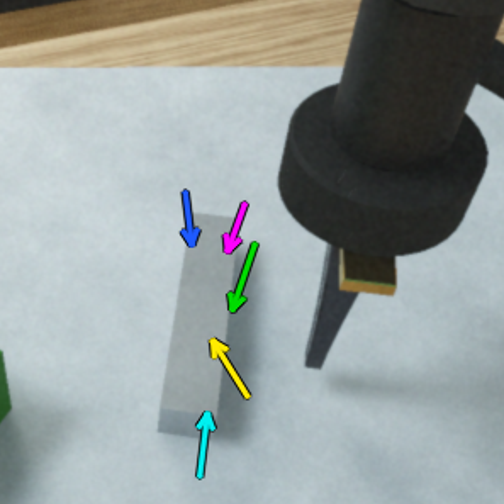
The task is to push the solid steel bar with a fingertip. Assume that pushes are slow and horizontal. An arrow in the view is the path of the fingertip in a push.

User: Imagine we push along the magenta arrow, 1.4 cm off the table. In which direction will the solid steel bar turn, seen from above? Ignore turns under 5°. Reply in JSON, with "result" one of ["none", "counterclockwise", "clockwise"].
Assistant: {"result": "none"}
